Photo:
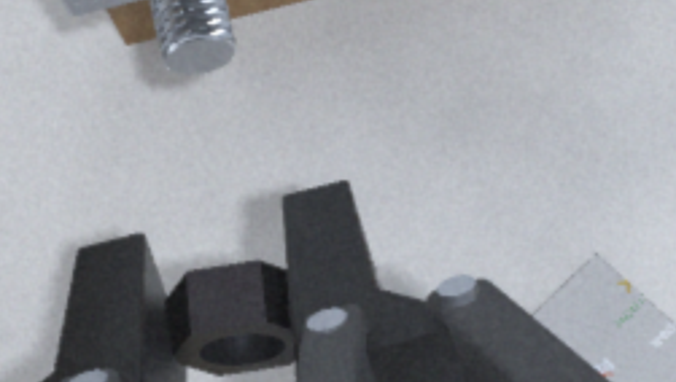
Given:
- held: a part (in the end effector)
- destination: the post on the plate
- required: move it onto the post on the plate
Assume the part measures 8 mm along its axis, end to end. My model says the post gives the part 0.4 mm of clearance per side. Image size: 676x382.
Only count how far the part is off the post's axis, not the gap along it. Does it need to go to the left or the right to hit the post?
right

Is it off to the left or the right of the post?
left

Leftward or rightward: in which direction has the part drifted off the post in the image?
Leftward

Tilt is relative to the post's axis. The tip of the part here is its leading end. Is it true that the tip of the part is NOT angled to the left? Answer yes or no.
yes
